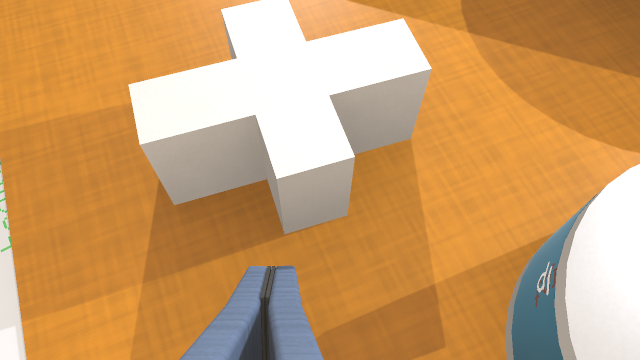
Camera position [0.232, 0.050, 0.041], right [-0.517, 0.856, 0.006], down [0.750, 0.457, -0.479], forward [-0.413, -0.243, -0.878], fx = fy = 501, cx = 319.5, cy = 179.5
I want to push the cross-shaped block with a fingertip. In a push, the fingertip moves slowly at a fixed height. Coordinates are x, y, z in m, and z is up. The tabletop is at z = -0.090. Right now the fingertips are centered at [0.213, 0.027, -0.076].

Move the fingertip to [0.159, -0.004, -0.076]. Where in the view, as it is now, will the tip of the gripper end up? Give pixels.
[287, 100]

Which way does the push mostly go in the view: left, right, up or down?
up

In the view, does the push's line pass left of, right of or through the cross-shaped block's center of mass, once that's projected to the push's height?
Through it

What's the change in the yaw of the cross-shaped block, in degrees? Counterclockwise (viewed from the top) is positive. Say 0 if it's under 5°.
0
